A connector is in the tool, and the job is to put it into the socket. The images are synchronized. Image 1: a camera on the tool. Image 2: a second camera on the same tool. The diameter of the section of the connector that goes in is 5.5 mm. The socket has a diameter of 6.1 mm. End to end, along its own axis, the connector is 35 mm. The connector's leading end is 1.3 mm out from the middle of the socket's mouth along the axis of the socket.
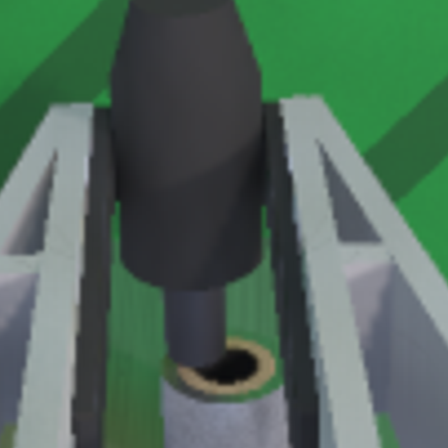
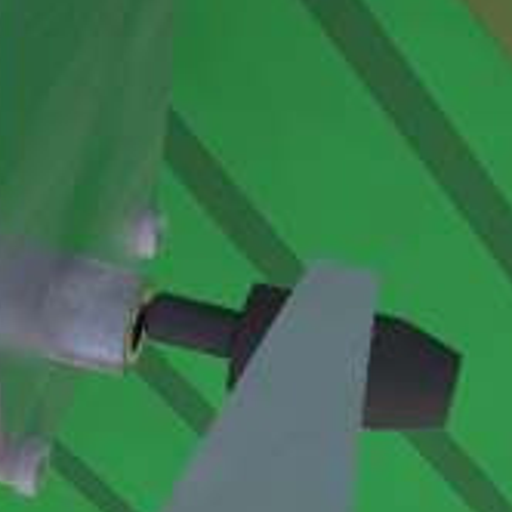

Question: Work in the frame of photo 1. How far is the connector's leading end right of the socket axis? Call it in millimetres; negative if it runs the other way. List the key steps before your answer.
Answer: Leading end at x=196, y=356, socket at x=226, y=365
Gap along the axis ≈ 1.3 mm
Pushed straight in, it lands at x=197, y=367
Its miss has a component of 29.4 px left
Scale that way ≈ 11.16 px/mm
Offset = 29.4 / 11.16 = 2.6 mm
Answer: -2.6

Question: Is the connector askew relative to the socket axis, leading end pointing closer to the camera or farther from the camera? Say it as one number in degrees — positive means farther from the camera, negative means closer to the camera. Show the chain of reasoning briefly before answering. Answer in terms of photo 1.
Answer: If it were straight, the connector would be seen about 55° from end-on
It's seen about 55° from end-on
Its back end leans 55 - 55 = 0°
Answer: 0

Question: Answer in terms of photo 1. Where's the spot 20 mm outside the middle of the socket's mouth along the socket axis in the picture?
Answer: x=222, y=168

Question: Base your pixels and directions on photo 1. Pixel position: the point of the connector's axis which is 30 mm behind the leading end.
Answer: x=183, y=50

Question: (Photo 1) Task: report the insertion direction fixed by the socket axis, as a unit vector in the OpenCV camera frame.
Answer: [0.03, 0.92, 0.39]

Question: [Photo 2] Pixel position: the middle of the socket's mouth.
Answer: x=138, y=326

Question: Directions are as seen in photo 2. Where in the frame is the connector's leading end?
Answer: x=149, y=313

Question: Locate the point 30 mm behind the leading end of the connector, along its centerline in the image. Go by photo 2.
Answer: x=410, y=380

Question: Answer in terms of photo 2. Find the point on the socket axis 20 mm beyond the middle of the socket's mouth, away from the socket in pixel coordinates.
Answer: x=308, y=370

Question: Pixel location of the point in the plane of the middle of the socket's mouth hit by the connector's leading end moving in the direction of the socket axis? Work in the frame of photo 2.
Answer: x=138, y=310

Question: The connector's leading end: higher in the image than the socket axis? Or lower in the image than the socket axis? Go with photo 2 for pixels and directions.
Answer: higher
